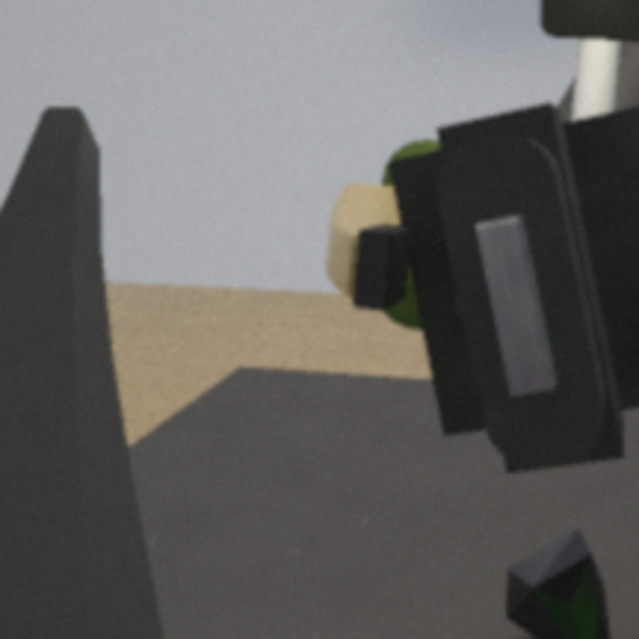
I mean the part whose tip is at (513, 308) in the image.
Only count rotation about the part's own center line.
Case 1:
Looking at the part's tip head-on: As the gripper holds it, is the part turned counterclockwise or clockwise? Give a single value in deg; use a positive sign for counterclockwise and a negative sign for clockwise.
17
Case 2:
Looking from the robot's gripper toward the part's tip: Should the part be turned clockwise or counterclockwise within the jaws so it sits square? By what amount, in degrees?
counterclockwise, 17°
